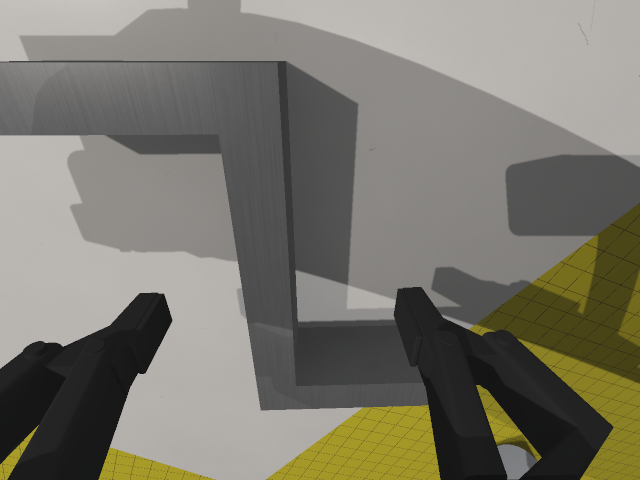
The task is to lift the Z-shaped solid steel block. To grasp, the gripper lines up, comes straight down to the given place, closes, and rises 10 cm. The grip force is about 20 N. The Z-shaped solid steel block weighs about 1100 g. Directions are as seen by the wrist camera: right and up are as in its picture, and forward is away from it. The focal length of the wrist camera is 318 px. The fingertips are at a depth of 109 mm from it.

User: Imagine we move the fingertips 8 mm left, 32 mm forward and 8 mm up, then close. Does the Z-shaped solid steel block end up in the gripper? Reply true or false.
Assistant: true
